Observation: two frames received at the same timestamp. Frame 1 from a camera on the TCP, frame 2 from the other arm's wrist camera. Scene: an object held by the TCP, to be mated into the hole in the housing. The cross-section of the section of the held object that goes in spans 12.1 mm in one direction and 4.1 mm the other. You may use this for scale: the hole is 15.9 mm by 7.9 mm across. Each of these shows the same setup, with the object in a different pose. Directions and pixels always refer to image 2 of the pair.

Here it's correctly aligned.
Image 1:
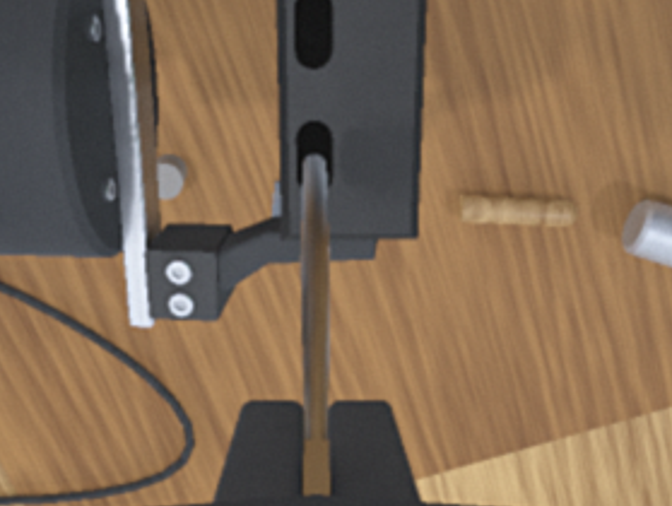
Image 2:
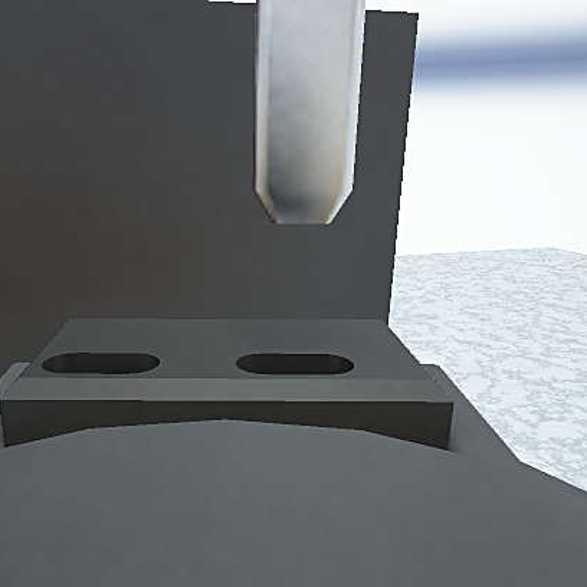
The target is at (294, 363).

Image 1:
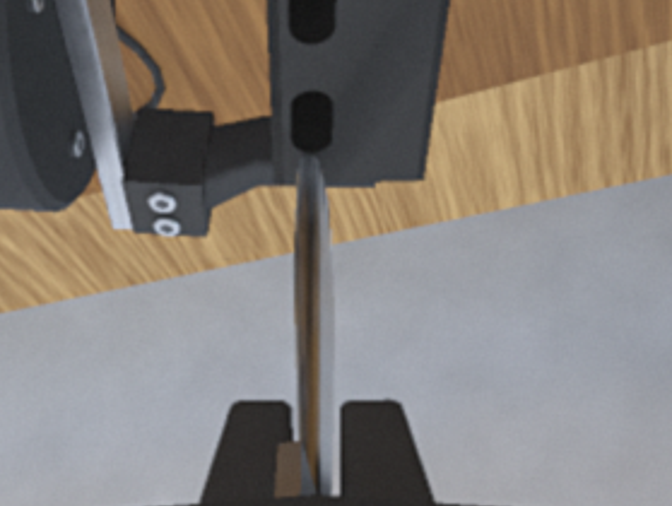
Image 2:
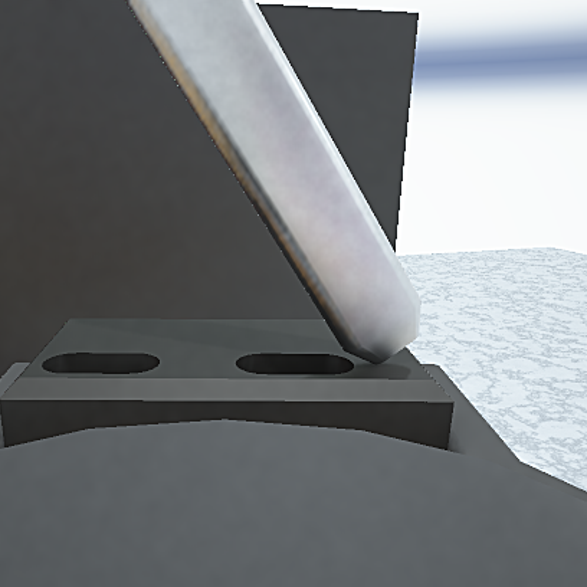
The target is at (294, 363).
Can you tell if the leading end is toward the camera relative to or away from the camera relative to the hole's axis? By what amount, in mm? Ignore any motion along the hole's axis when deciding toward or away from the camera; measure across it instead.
away, 3.2 mm
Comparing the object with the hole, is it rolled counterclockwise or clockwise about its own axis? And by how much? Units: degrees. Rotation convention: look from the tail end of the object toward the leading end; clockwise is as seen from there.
counterclockwise, 13°
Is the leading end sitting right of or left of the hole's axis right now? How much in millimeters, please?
right, 13.1 mm
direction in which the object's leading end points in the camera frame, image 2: [0.55, 0.78, 0.30]

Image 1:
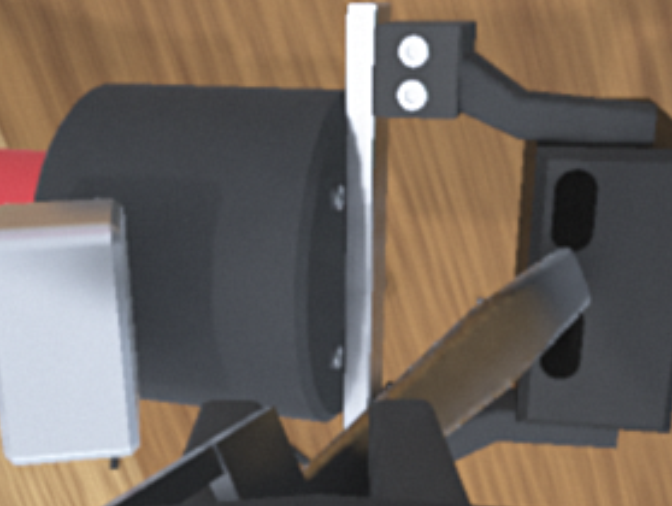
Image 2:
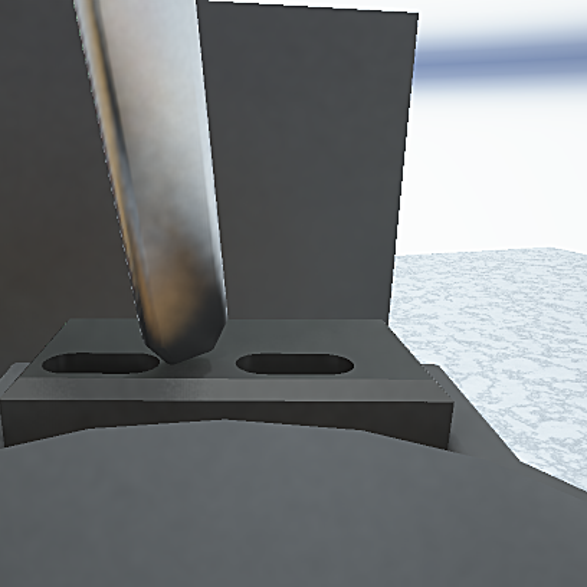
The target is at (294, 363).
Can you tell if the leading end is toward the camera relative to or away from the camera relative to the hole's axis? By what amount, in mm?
away, 0.8 mm
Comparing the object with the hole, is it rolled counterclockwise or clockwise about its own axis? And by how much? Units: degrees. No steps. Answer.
counterclockwise, 27°
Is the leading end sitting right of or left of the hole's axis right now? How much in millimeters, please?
left, 14.2 mm
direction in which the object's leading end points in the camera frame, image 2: [0.10, 0.82, 0.56]

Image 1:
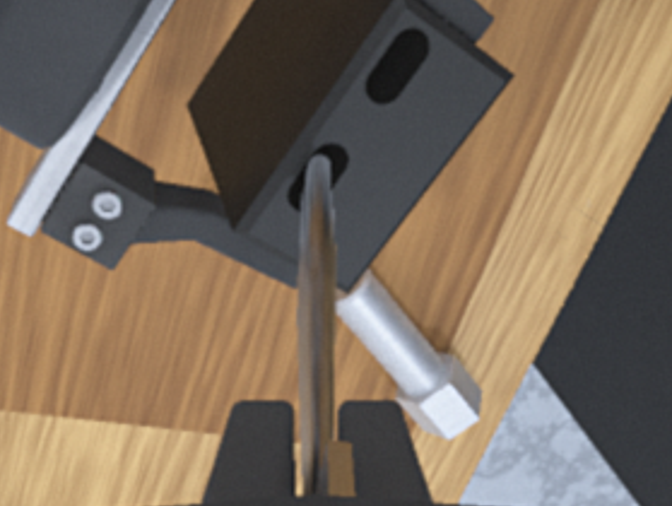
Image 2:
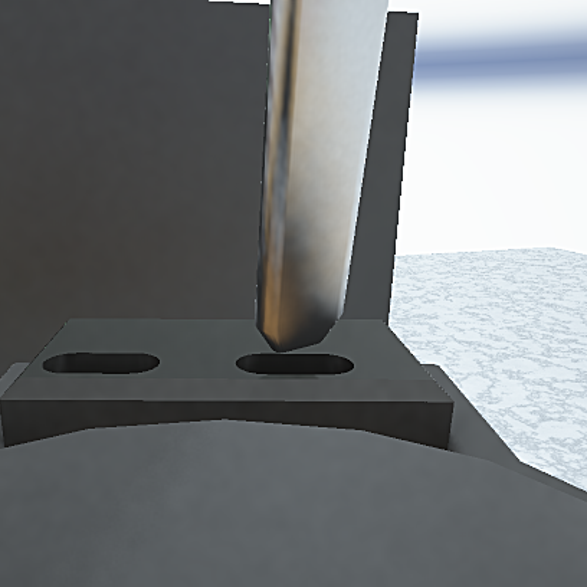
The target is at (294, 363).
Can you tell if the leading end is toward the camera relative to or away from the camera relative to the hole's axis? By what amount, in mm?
toward, 1.8 mm
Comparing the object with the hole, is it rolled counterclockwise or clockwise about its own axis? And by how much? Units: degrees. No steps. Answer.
counterclockwise, 24°
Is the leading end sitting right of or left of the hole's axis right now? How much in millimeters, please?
right, 0.2 mm
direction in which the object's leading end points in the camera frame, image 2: [0.00, 0.82, 0.57]

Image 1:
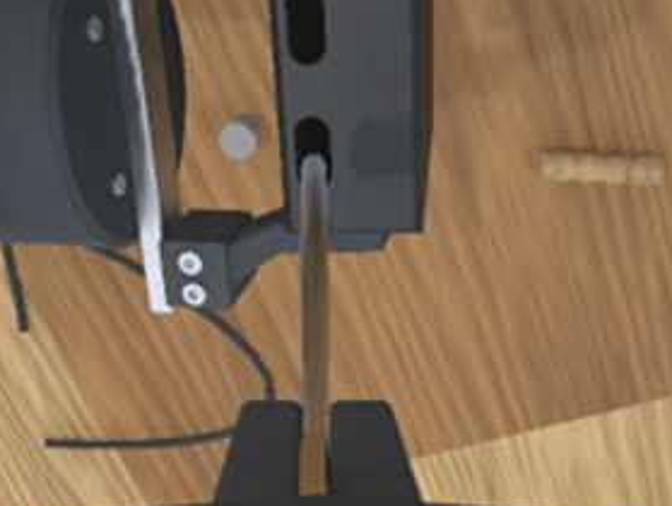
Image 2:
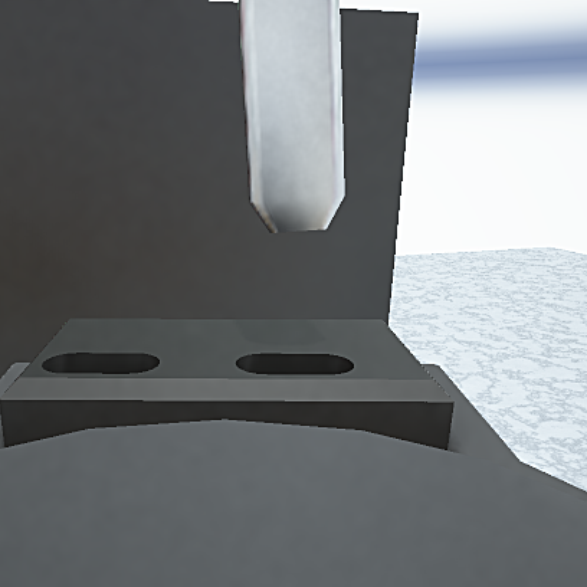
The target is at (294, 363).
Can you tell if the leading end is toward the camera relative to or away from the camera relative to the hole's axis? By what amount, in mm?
away, 2.6 mm
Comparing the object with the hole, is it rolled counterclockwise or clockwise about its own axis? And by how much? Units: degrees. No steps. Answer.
clockwise, 1°
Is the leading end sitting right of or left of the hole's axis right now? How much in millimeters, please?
left, 0.3 mm
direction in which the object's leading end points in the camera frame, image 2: [0.07, 0.98, 0.19]

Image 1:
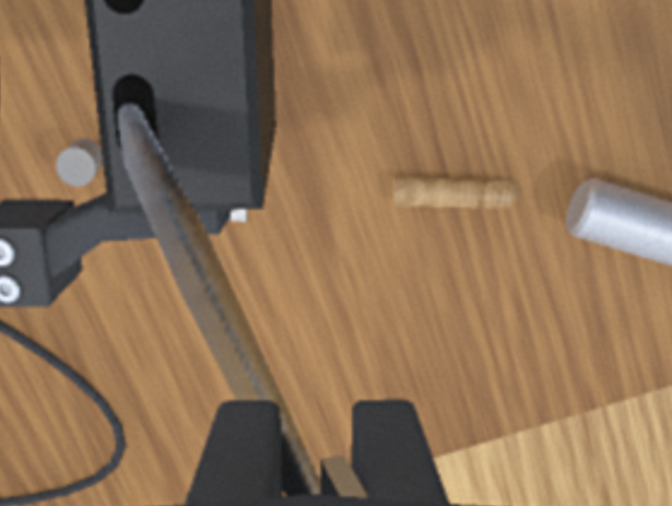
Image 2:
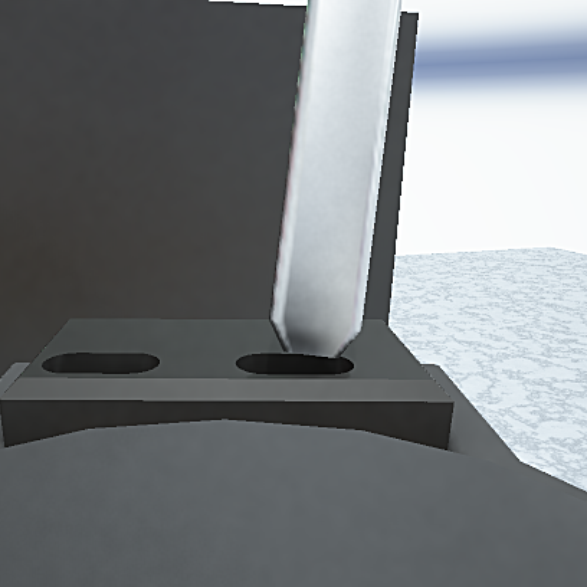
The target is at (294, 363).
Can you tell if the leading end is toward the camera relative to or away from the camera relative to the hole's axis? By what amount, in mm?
toward, 0.9 mm
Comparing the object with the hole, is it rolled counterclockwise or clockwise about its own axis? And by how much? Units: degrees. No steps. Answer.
clockwise, 1°
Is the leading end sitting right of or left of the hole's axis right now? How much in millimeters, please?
right, 2.1 mm
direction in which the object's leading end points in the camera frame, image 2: [-0.12, 0.99, 0.03]
